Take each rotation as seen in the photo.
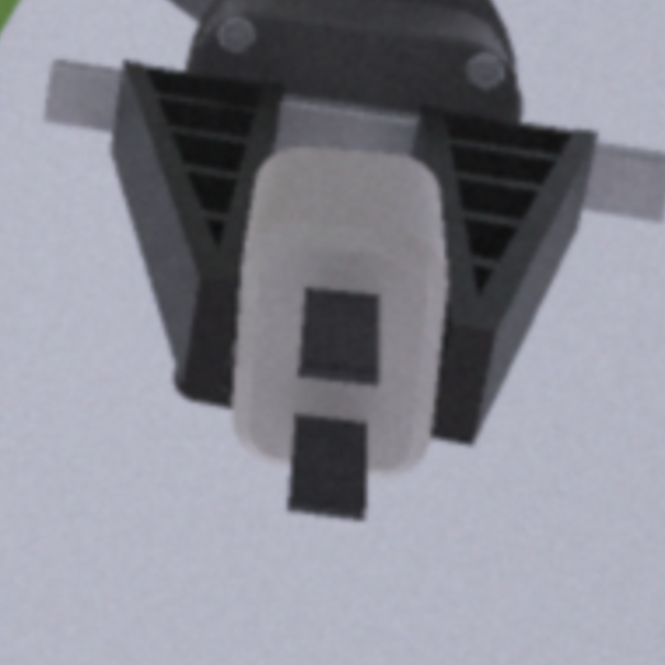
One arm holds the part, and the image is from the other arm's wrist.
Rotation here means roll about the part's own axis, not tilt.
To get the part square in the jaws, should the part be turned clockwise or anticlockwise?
Clockwise

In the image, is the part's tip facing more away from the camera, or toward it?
Toward

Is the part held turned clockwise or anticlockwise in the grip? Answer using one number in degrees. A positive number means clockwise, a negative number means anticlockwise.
-4.8
